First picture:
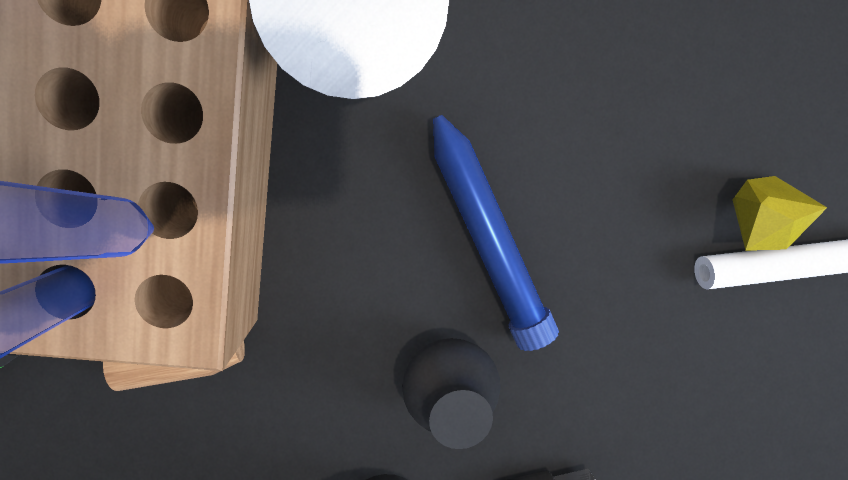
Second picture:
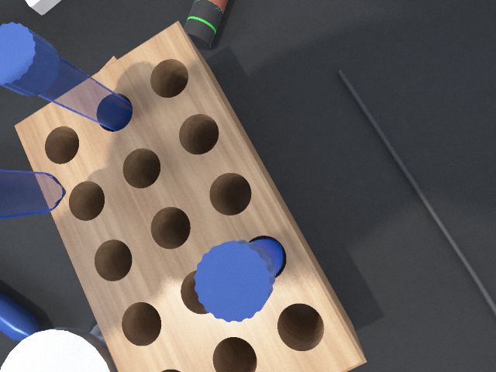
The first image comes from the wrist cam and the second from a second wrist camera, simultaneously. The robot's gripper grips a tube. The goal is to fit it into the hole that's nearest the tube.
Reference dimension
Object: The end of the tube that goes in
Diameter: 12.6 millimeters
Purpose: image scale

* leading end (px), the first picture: (147, 228)
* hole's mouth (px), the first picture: (168, 210)
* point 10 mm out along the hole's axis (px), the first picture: (150, 216)
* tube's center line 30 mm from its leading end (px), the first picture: (54, 224)
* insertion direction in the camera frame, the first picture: [-0.09, -0.19, 0.98]
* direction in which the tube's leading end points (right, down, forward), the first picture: [0.00, 0.00, 1.00]
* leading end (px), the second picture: (61, 192)
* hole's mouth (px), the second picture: (86, 200)
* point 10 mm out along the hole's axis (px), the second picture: (68, 199)
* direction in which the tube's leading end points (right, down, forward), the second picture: [0.00, 0.00, 1.00]
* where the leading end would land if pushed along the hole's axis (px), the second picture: (83, 194)
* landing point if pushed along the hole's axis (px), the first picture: (167, 220)

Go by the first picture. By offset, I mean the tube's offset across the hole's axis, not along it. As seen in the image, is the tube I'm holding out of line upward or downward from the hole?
downward

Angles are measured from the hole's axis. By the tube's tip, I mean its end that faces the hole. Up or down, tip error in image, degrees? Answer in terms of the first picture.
Down 12°

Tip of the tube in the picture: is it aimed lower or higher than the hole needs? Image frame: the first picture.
lower

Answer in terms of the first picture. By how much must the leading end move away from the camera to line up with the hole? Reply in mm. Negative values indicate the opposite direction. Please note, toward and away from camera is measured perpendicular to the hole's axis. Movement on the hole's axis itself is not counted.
-1.1

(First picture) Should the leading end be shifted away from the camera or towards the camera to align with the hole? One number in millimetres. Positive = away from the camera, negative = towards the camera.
-1.1

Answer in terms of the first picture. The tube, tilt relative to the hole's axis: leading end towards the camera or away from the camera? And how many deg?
towards, 1°

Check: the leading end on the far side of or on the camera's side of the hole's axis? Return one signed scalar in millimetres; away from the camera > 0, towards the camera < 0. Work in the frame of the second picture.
+1.5

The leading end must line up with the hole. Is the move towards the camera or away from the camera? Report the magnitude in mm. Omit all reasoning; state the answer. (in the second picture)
towards, 1.5 mm

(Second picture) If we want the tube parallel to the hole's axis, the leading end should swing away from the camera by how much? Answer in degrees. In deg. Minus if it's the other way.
-11
